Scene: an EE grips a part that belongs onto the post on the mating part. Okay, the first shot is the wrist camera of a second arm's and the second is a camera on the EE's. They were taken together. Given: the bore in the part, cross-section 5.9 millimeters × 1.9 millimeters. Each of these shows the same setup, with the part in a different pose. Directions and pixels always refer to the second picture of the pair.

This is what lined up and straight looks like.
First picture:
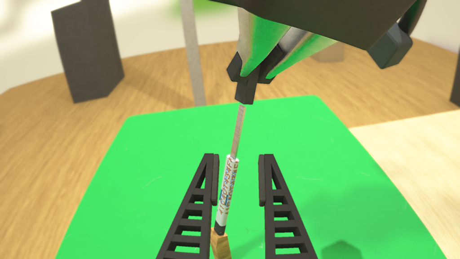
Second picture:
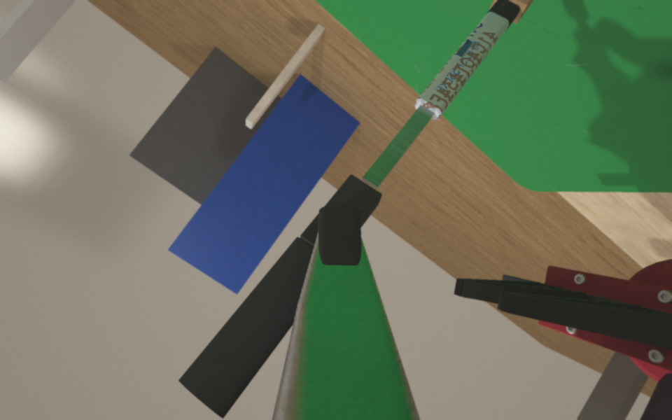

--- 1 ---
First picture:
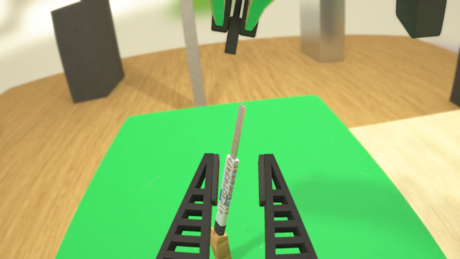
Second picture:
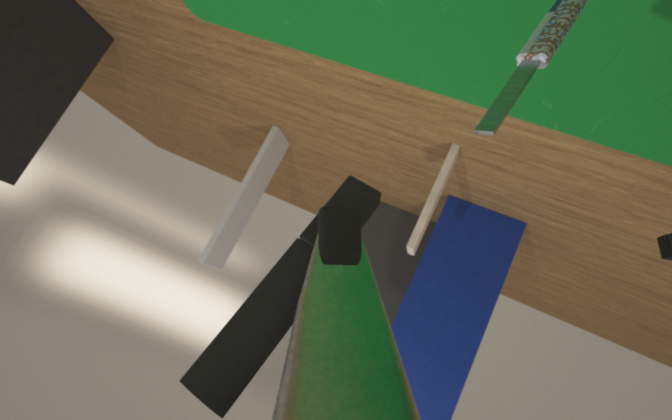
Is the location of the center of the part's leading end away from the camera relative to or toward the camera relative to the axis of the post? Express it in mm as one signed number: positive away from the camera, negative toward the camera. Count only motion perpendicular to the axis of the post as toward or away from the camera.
+15.6
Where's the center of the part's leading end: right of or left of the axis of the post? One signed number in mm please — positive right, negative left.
-17.7
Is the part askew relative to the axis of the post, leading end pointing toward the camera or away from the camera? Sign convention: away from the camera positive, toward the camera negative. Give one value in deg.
0
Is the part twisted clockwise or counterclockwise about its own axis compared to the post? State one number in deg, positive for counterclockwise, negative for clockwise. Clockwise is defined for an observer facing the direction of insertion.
-27
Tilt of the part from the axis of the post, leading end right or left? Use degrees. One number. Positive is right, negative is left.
0
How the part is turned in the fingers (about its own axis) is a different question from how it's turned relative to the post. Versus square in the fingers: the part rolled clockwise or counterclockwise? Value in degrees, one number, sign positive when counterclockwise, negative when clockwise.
+6

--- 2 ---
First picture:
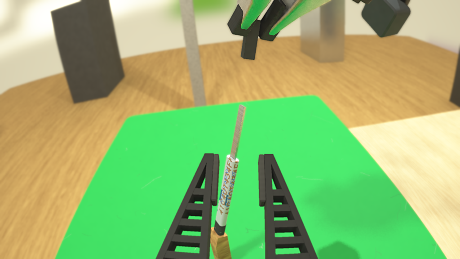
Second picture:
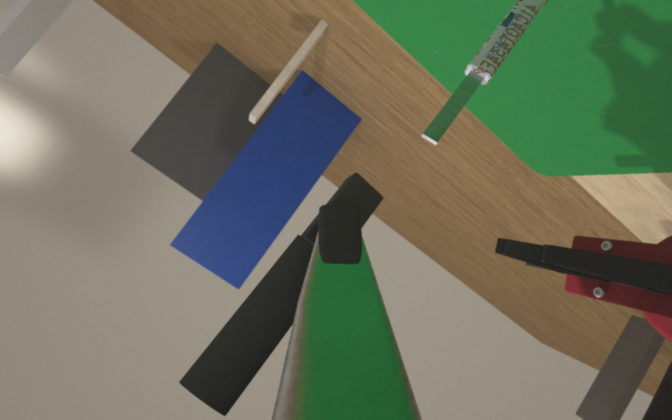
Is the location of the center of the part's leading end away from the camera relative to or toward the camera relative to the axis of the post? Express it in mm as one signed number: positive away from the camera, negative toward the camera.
-0.5
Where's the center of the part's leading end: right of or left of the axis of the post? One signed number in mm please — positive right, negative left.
-6.5
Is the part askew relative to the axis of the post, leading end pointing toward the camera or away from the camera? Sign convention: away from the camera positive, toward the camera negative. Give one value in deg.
-2
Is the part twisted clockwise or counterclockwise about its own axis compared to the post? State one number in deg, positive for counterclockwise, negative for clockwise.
-22
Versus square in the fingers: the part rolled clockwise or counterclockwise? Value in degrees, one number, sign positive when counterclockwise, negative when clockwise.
-23

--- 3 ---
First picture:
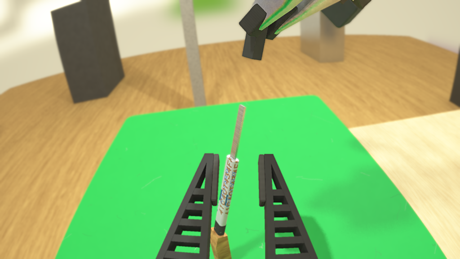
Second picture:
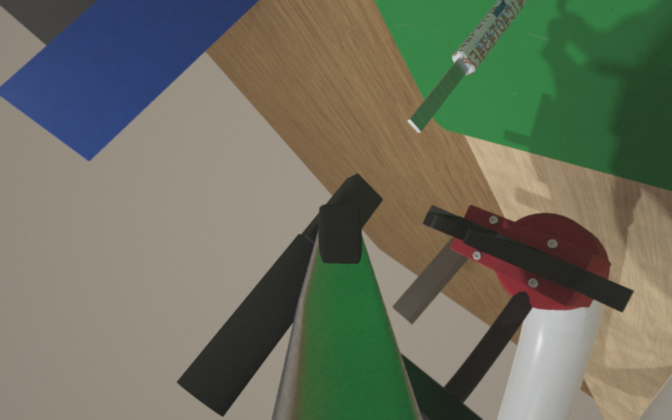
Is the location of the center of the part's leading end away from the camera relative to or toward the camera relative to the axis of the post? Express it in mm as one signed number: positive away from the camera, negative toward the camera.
0.0
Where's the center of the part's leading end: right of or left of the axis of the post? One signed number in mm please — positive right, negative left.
-0.1
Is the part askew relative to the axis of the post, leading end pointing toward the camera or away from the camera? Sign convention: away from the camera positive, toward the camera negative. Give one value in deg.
0
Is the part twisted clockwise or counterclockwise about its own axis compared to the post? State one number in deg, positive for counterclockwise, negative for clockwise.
0
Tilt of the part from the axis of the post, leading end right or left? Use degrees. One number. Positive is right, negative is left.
0
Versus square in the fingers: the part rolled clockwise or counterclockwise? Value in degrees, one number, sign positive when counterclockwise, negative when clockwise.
-26

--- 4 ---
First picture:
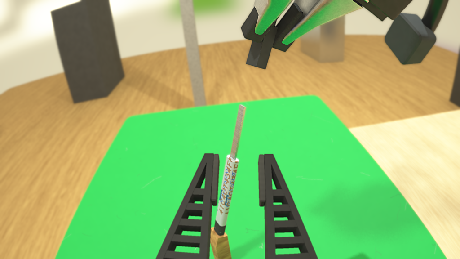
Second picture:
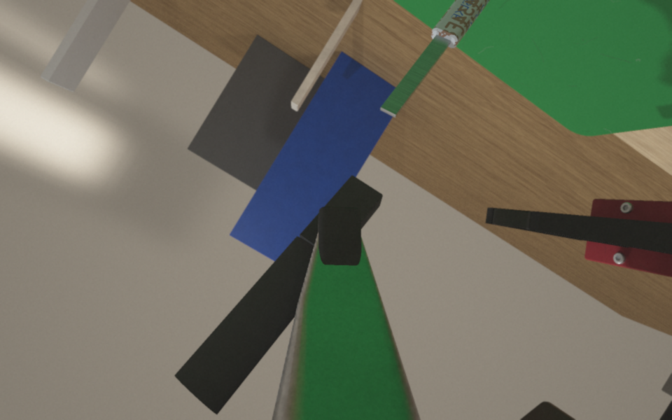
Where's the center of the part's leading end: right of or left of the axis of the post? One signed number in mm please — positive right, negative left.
+8.6
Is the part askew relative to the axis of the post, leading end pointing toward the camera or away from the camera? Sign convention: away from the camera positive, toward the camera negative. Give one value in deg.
+7
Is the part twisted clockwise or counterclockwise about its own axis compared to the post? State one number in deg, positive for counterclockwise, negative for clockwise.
-3
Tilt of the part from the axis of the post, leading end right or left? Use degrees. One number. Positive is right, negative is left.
+4
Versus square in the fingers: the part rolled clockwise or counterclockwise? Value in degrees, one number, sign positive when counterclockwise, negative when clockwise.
+3
